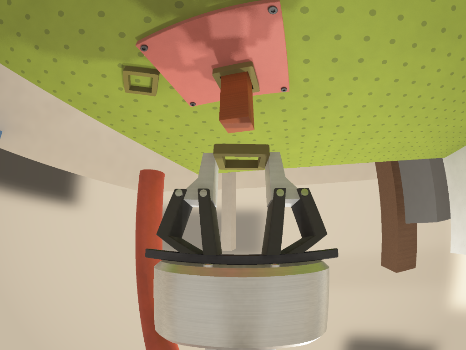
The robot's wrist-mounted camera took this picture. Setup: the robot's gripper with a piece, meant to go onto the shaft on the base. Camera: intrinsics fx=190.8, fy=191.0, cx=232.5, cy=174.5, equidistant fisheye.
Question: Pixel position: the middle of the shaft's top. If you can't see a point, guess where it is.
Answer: (237, 125)

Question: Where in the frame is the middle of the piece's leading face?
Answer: (241, 153)

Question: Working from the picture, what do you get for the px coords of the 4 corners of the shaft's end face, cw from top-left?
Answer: (219, 120), (248, 116), (254, 130), (228, 133)

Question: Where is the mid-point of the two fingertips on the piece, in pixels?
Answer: (241, 159)

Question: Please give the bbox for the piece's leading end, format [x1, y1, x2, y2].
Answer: [213, 143, 269, 162]

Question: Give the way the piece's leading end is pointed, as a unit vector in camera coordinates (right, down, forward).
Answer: [0.03, -0.97, 0.25]

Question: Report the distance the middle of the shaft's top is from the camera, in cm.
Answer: 14.6 cm

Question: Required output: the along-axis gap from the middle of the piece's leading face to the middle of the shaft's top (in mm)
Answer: 24.9 mm

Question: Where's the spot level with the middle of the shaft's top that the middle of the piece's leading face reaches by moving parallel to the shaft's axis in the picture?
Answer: (241, 122)

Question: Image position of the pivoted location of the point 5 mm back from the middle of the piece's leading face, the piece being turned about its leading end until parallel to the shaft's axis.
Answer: (241, 160)

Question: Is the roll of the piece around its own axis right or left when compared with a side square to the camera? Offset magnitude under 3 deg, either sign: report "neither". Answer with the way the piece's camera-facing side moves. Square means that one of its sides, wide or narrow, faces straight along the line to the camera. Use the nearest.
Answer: neither

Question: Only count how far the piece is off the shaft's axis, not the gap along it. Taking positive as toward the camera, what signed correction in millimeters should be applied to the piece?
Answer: -4.9 mm

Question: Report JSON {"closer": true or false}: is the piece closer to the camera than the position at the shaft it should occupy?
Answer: {"closer": true}

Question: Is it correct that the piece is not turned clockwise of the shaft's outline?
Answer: No

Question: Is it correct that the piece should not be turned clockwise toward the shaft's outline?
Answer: Yes

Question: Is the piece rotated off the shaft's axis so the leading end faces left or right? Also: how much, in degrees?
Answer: right, 1 deg
